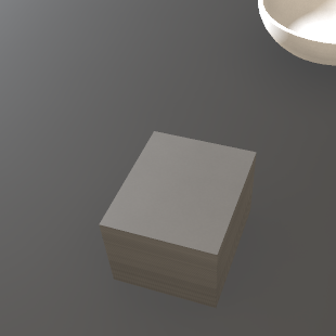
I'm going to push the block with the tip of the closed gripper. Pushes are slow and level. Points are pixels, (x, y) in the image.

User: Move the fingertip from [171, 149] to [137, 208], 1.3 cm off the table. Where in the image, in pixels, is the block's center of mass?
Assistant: [184, 216]

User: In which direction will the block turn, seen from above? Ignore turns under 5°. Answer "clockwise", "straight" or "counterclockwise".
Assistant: counterclockwise
